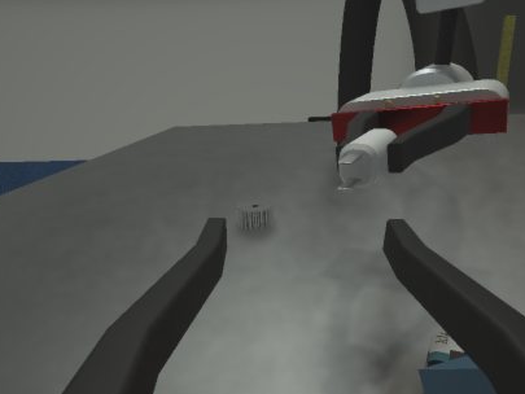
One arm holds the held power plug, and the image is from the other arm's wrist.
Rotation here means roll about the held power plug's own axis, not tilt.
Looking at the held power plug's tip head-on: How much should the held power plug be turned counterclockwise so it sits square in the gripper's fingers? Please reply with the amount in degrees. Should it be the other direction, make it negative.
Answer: 6
